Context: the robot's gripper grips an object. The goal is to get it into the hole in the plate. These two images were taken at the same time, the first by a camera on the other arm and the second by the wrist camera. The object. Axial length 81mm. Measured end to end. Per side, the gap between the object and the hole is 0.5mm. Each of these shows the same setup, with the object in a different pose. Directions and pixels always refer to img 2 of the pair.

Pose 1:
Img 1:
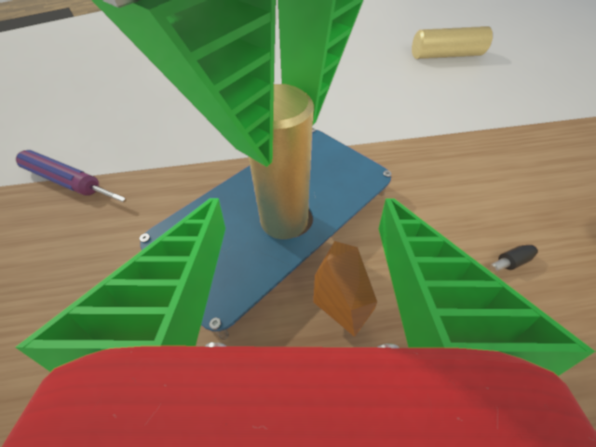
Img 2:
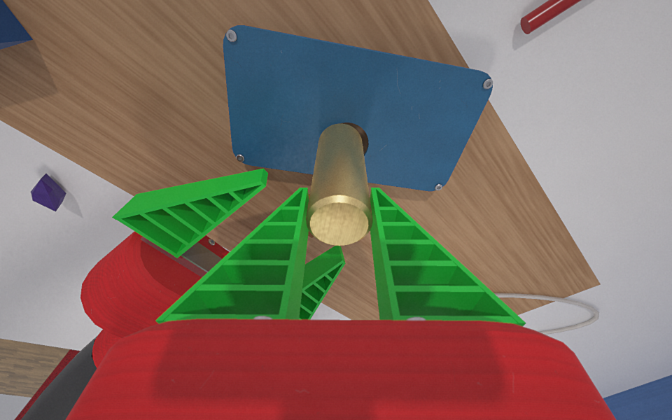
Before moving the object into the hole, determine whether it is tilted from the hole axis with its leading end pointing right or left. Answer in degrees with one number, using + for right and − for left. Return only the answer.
1
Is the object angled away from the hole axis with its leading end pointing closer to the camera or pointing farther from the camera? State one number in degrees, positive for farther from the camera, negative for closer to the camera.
-2
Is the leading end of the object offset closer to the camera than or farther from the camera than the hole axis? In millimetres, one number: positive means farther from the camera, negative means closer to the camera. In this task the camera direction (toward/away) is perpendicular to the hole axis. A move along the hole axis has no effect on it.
-1
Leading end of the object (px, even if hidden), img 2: (340, 143)
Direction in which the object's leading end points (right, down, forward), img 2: [0.02, -0.63, 0.77]

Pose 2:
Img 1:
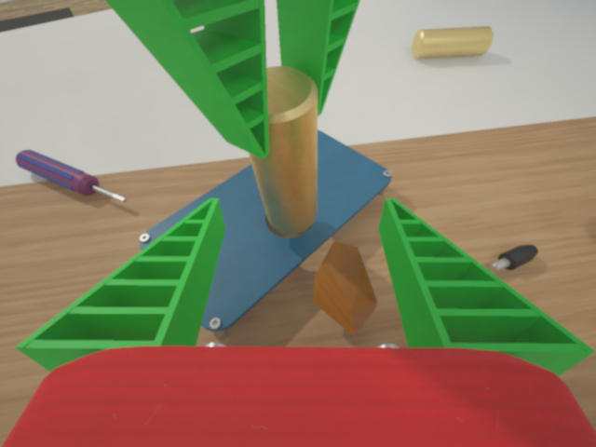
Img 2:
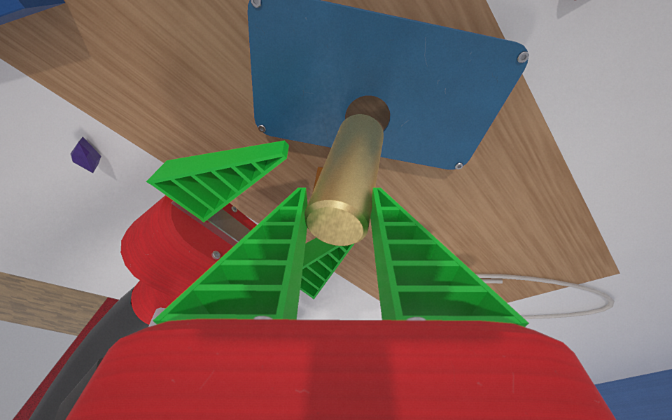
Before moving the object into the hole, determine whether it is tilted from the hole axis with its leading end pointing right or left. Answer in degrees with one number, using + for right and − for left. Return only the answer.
7
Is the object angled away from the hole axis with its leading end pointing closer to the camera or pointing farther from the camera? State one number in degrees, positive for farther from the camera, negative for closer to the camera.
-2
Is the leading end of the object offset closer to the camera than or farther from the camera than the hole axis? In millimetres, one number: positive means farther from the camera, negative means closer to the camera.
5
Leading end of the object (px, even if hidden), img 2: (361, 134)
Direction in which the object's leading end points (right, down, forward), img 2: [0.21, -0.70, 0.68]

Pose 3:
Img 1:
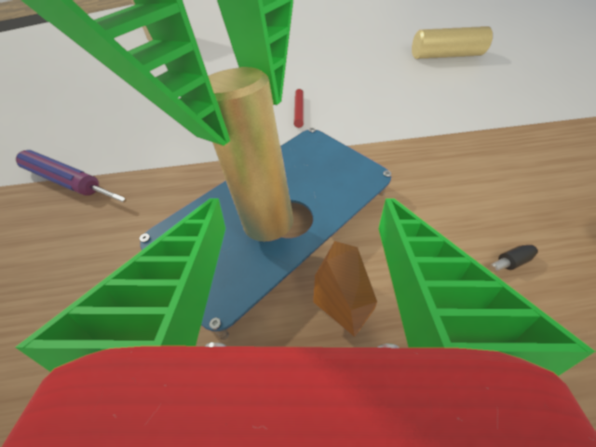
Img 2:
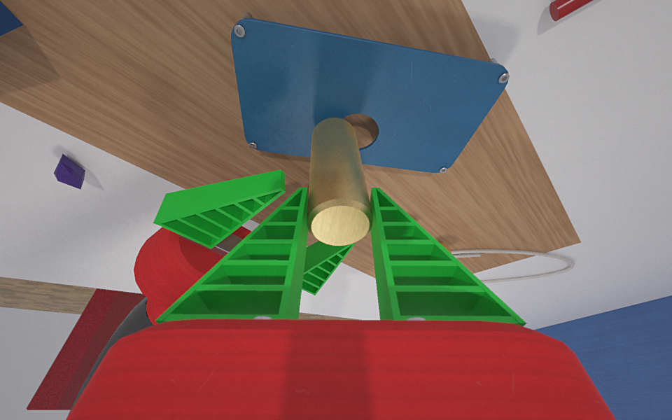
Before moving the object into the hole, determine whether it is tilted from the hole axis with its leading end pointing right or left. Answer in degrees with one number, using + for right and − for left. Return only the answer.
-3
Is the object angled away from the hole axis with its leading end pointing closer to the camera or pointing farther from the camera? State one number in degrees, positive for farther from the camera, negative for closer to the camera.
9
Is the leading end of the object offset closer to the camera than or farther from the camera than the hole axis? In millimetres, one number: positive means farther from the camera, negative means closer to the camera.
-3
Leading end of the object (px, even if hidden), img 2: (333, 137)
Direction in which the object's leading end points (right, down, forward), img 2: [-0.04, -0.68, 0.73]
